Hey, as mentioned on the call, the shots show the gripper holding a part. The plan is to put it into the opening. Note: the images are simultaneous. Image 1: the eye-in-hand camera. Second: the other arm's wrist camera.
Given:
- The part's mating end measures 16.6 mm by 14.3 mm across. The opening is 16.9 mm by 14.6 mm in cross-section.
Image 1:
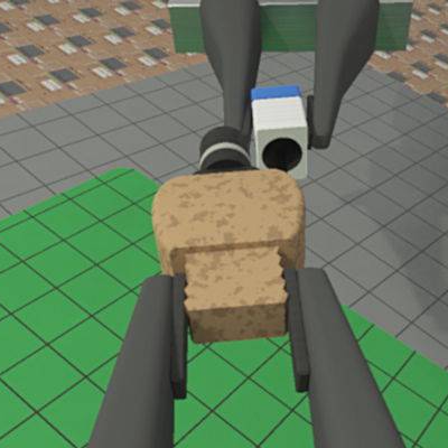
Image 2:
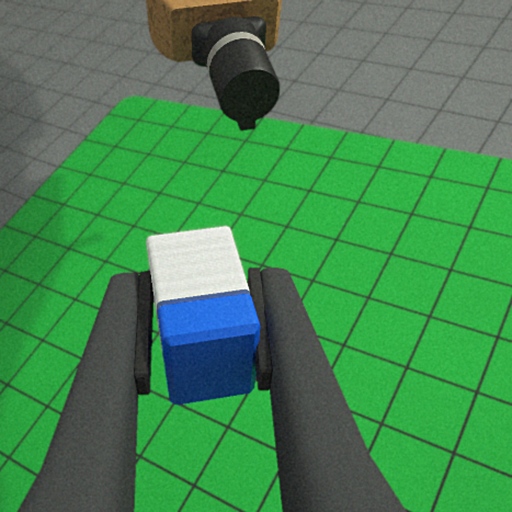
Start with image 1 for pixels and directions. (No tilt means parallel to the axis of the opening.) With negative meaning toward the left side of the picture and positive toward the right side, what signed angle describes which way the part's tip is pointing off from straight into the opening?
-2°

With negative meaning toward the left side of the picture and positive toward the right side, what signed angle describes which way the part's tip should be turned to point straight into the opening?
+2°
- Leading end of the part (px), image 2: [250, 97]

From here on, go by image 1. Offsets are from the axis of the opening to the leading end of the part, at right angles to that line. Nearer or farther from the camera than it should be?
nearer

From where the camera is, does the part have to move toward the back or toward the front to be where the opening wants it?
back
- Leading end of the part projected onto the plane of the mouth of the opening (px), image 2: [282, 170]

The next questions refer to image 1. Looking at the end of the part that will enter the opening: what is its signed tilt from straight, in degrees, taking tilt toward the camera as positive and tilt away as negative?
-7°

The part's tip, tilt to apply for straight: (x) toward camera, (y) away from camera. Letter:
x
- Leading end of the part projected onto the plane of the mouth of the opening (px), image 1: [222, 98]
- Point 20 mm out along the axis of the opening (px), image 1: [287, 190]

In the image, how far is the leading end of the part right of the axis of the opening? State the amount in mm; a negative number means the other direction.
-18.1

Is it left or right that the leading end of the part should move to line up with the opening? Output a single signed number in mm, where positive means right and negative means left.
18.1
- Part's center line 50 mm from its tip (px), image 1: [232, 250]
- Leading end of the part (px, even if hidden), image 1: [224, 148]
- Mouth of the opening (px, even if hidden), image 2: [190, 268]
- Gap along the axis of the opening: 28.0 mm
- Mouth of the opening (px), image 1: [282, 155]
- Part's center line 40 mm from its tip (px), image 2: [213, 3]
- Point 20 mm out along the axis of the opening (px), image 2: [177, 210]

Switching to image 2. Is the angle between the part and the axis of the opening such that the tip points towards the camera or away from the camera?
Away
